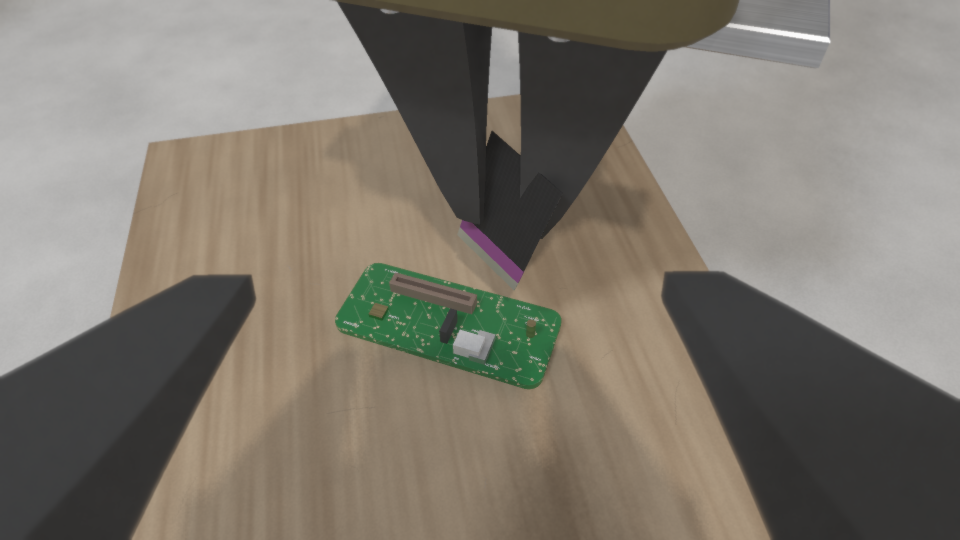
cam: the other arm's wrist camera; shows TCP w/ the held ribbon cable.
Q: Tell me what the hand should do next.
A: Swing the held ribbon cable's top 13.6° to the left and 5.5° away from the viewer, pivoting on its bottom. Turn it 25.5° anticlockwise, as seen from its top. Move the held ribbon cable 18 mm to the left and 7 mm away from the viewer. Then guide it straight in.
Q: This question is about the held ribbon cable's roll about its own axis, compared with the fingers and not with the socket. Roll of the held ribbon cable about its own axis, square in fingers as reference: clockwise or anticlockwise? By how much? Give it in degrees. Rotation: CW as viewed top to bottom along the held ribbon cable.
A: 25.5° clockwise
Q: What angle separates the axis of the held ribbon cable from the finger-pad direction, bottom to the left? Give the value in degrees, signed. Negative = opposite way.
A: 14.7
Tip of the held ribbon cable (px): (485, 261)
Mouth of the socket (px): (432, 288)
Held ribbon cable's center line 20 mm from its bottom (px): (502, 221)
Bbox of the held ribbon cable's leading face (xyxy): [458, 234, 514, 289]
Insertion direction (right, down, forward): [0.02, 0.65, 0.76]
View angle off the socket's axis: 39.7°
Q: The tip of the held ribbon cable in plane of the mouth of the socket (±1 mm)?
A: No
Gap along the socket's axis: 20 mm
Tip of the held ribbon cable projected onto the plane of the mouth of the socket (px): (485, 301)
